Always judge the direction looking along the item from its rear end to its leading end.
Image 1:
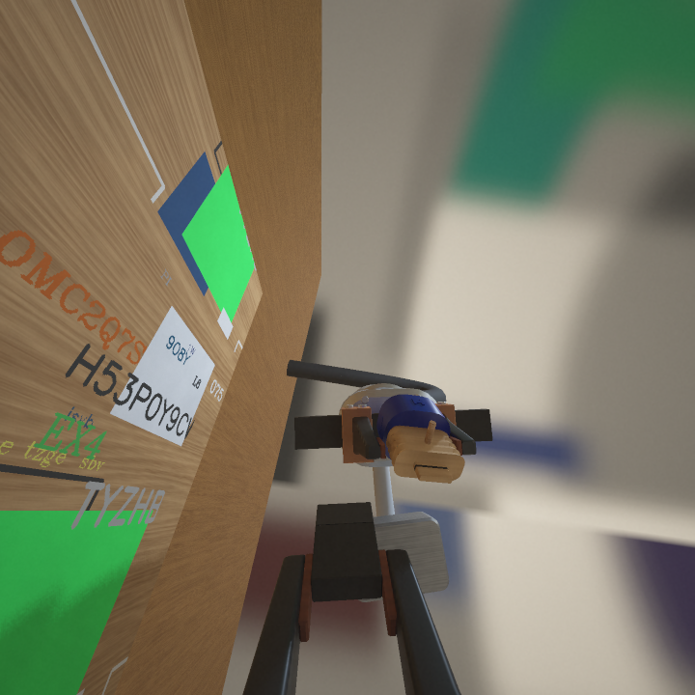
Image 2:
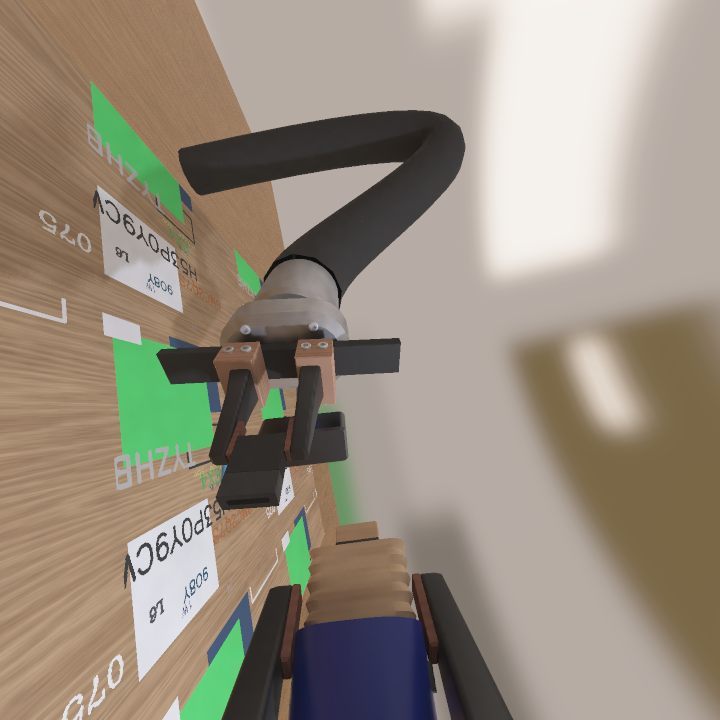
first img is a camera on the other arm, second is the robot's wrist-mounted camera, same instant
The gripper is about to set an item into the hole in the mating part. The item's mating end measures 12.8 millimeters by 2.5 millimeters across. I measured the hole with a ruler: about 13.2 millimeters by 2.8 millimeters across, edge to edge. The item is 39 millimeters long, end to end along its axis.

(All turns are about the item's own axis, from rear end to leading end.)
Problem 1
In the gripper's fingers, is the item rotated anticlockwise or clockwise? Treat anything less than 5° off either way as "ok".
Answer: anticlockwise

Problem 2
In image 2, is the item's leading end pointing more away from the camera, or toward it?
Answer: away

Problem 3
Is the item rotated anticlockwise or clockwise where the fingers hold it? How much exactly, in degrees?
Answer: anticlockwise, 10°
